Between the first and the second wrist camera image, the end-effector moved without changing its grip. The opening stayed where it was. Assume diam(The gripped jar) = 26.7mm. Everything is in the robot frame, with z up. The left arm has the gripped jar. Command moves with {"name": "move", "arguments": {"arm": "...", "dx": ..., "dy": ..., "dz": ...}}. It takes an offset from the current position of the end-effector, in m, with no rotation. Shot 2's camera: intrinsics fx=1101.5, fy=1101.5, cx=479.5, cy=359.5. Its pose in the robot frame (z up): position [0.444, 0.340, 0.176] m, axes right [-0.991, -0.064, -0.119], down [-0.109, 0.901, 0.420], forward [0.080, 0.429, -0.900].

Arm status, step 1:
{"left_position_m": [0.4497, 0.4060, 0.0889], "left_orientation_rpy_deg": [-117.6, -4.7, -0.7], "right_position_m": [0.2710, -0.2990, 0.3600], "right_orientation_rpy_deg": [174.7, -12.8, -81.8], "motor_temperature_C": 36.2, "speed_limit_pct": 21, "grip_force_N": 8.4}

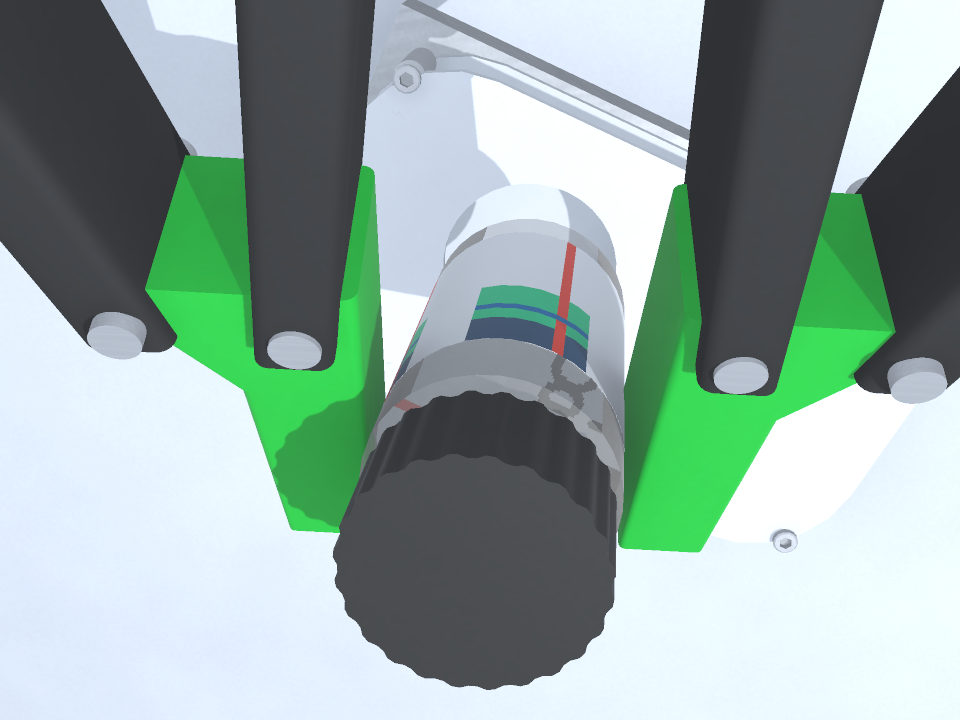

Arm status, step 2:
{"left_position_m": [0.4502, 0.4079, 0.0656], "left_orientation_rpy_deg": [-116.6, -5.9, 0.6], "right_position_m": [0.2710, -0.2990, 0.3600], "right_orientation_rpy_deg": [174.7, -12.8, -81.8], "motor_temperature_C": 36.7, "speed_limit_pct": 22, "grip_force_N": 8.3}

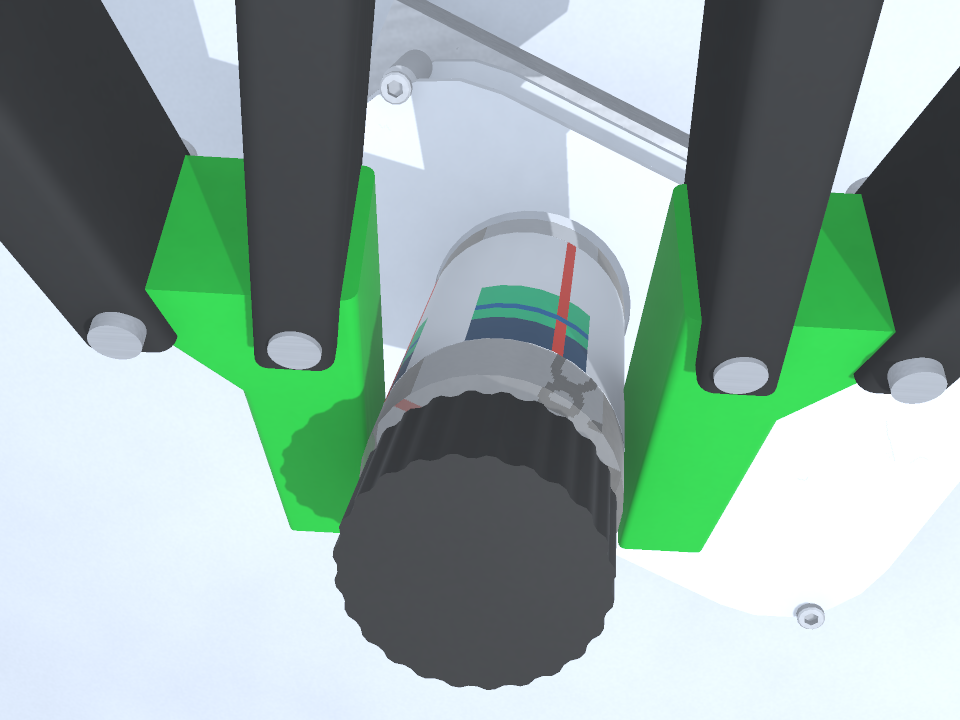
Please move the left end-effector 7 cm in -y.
{"name": "move", "arguments": {"arm": "left", "dx": 0.0000, "dy": -0.0700, "dz": 0.0000}}
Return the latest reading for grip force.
8.3 N
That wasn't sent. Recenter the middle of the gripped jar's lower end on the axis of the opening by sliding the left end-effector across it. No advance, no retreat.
{"name": "move", "arguments": {"arm": "left", "dx": -0.0001, "dy": 0.0017, "dz": 0.0000}}
